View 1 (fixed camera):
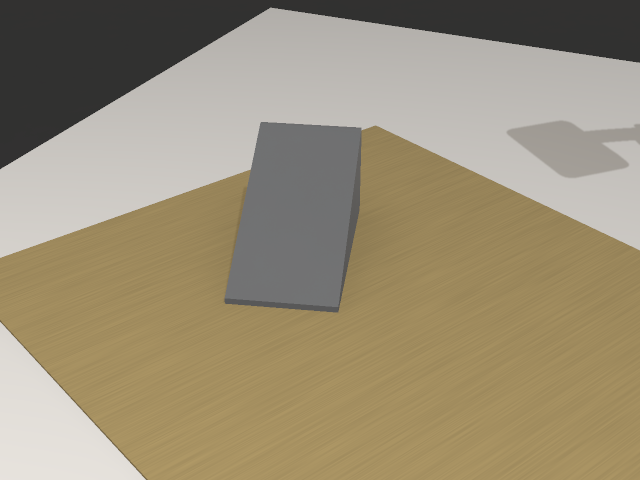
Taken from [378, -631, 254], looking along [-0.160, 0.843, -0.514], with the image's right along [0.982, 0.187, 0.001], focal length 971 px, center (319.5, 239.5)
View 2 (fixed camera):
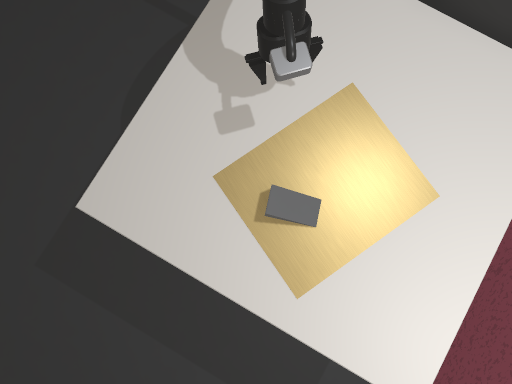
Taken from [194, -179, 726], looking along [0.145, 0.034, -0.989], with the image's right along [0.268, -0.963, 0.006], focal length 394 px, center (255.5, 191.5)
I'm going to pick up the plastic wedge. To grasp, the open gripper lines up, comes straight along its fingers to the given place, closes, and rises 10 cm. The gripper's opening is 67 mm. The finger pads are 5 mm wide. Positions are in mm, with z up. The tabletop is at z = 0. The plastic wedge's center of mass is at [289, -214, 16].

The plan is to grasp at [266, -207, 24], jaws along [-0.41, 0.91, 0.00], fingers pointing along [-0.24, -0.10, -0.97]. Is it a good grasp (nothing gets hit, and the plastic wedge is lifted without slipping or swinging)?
No.
